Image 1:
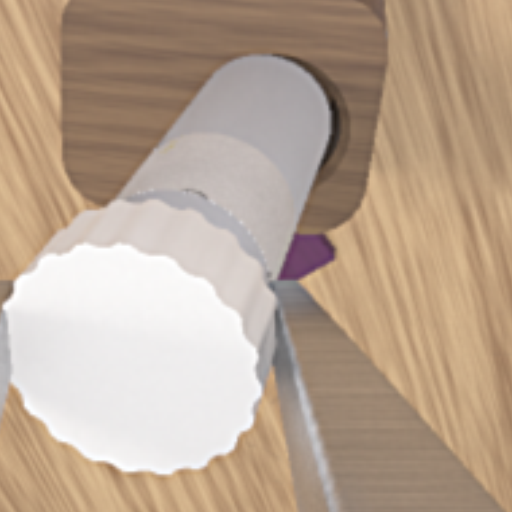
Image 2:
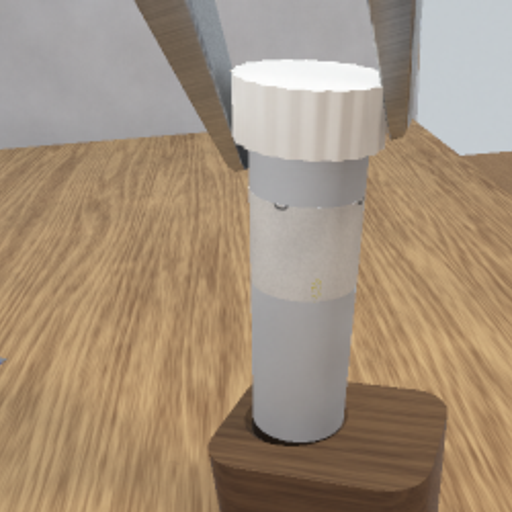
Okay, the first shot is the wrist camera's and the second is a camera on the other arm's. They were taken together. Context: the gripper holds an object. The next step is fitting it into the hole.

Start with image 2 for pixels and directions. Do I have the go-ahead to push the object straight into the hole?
Not yet. Tilt the object's tail end 5 deg left and 3 deg to the far side, pivoting on its tip. Shift the object 1 mm left and 3 mm to the far side. Then push it straight in.

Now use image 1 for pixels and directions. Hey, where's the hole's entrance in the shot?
(271, 129)

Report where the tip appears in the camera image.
(263, 119)

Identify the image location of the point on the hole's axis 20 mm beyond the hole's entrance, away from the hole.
(262, 168)

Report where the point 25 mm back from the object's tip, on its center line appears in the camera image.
(237, 165)

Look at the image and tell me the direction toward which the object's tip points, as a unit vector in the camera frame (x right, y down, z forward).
[0.28, -0.45, 0.84]

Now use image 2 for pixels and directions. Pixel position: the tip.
(298, 417)

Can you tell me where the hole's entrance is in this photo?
(296, 415)

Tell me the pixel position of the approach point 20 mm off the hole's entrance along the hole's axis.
(291, 358)

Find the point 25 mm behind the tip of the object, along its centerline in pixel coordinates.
(301, 345)

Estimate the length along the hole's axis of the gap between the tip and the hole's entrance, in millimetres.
1

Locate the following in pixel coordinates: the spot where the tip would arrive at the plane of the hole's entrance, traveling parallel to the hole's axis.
(298, 421)

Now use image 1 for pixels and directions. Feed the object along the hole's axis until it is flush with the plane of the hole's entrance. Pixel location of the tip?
(264, 116)

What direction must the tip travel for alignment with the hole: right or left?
Right

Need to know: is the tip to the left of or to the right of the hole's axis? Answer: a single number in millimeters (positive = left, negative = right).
+2
